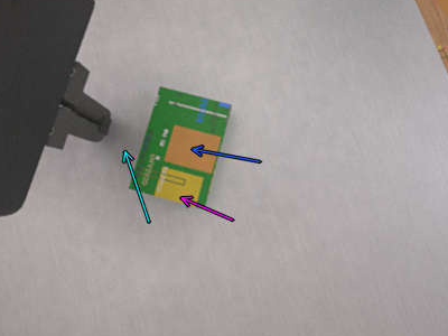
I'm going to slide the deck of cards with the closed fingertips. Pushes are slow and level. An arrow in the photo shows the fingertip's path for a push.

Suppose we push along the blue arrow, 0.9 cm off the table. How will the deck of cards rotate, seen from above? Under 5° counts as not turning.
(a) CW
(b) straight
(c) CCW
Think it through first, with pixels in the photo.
The push goes from (260, 161) to (192, 149).
In the photo, it goes mostly left.
The center of mass is at (182, 147).
The push's line passes through the center of mass.
Pushing left, through the center of mass, slides it with almost no turn.
Answer: b
